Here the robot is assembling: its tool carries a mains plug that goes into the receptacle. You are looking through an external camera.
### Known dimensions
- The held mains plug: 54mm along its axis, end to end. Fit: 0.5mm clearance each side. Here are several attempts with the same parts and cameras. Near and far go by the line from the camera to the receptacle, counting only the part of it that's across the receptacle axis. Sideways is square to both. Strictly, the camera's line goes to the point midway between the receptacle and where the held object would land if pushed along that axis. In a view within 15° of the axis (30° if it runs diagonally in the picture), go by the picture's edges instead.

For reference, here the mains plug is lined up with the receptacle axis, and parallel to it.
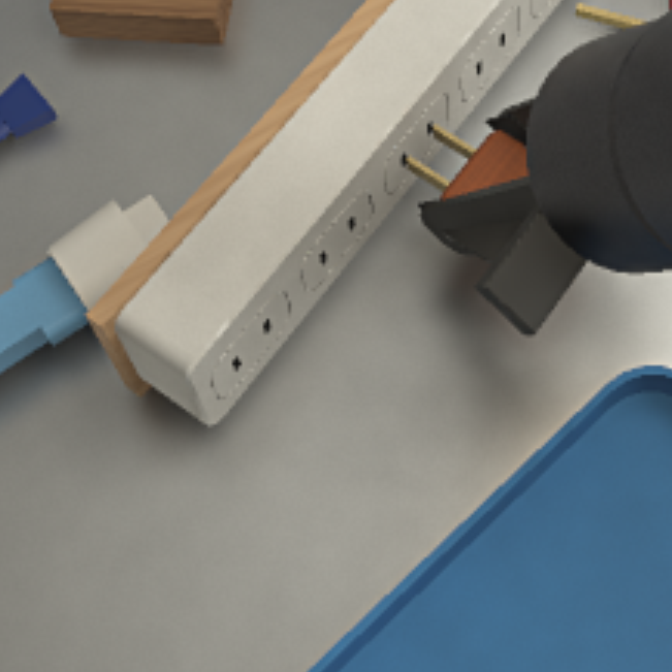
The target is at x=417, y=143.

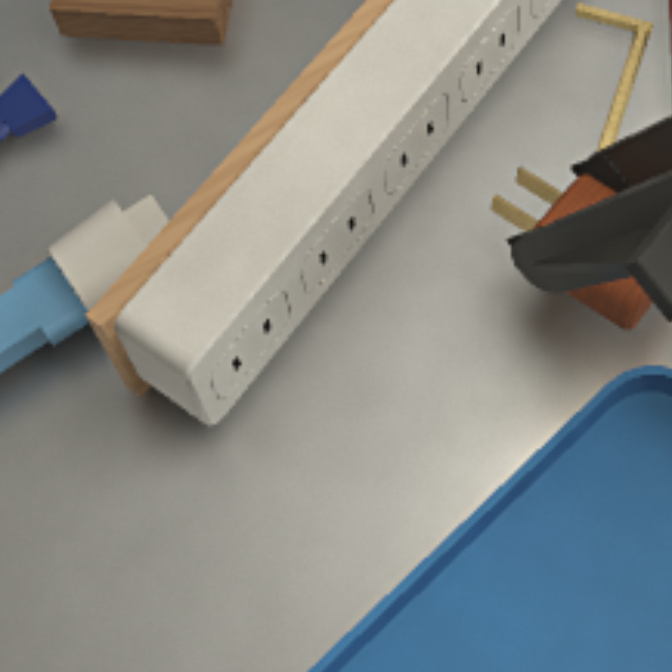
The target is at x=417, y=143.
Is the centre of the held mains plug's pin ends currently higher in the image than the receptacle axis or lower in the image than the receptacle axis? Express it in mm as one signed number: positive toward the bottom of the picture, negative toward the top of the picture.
-2.9

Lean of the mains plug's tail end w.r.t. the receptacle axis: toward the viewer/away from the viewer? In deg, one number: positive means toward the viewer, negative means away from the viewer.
0

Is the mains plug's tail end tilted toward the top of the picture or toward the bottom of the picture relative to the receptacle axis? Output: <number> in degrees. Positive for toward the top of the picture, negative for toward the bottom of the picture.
0

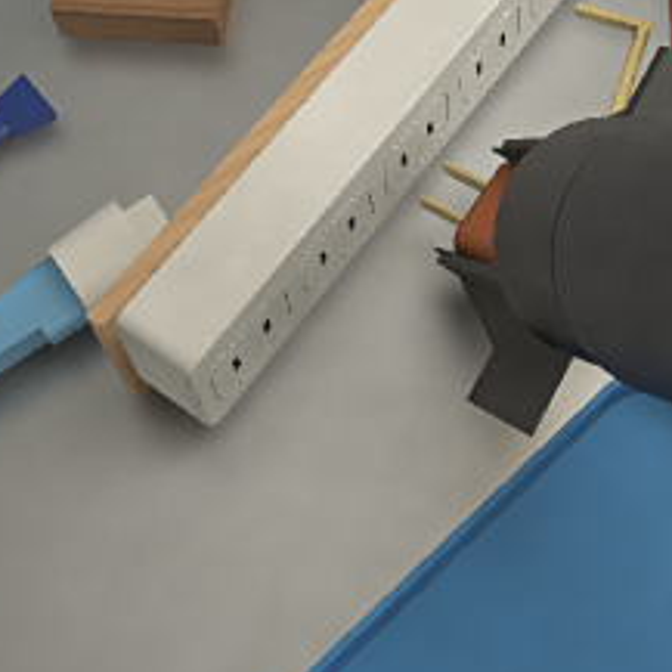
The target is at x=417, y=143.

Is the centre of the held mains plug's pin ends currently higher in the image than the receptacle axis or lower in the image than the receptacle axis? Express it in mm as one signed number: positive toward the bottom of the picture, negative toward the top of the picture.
7.2

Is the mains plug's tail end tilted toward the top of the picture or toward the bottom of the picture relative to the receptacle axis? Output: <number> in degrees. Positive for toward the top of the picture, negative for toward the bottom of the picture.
5

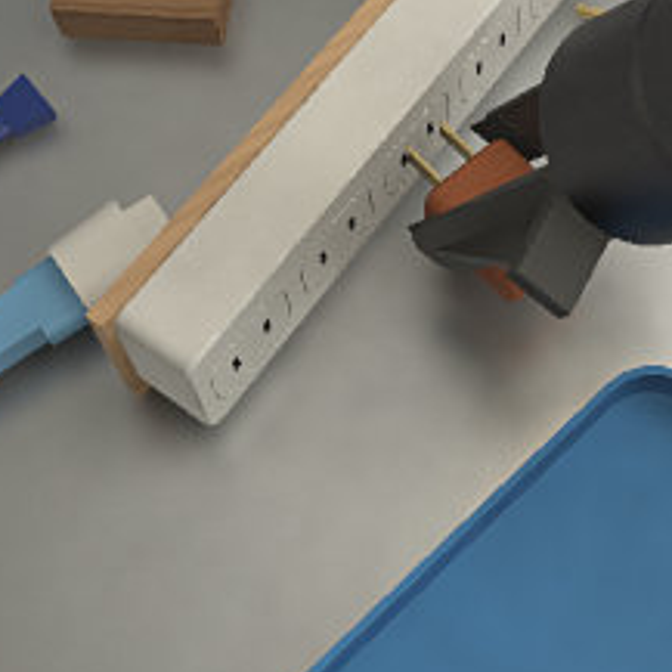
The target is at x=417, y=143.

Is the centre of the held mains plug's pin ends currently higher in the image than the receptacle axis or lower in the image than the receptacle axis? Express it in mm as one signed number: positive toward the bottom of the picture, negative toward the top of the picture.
-2.2

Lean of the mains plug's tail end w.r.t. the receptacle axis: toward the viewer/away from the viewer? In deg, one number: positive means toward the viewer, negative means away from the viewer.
4

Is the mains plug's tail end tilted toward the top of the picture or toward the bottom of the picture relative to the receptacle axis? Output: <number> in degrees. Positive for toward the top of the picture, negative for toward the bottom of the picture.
-11

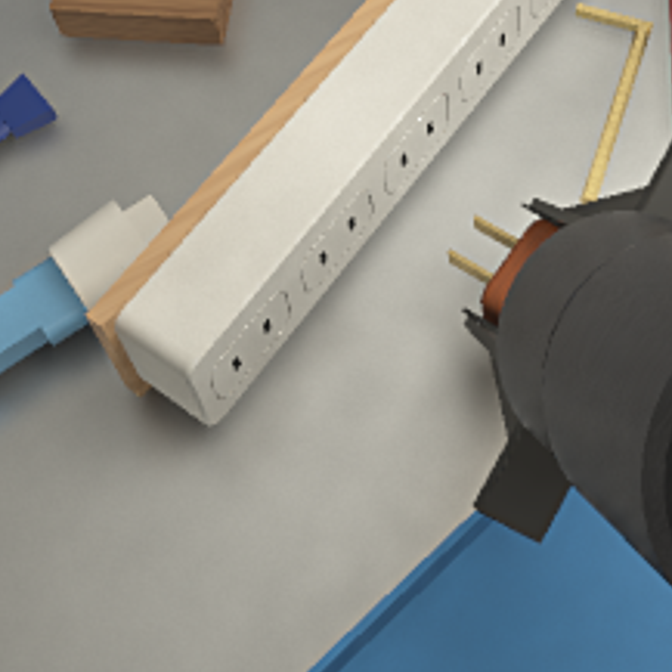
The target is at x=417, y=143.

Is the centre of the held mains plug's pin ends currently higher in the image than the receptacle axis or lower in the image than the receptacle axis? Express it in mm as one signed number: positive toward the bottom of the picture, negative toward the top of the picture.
15.8

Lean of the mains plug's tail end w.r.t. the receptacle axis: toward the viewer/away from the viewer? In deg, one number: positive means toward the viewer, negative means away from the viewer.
3

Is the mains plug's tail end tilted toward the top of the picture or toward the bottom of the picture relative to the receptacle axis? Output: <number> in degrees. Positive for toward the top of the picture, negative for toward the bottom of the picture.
3

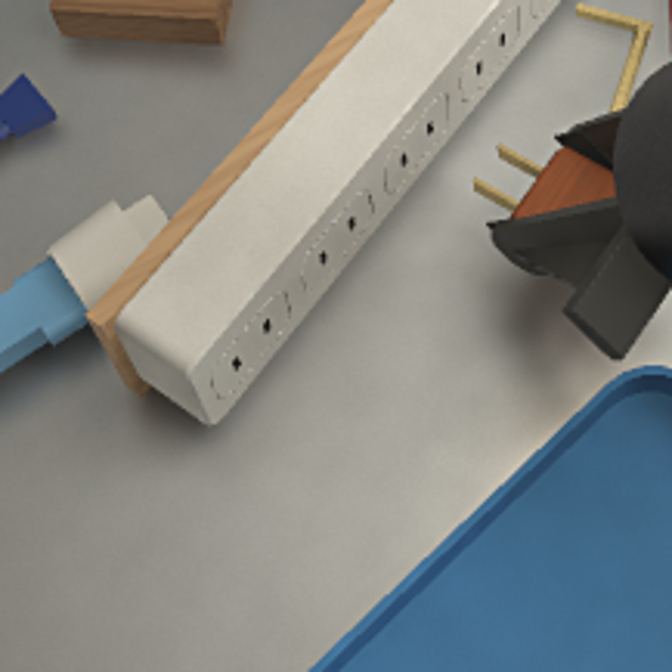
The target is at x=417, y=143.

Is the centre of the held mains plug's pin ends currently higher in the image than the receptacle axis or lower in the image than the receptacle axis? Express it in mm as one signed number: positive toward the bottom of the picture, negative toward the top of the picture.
-5.1

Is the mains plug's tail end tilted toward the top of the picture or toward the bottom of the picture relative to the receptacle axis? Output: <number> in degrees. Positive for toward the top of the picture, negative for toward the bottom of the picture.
3
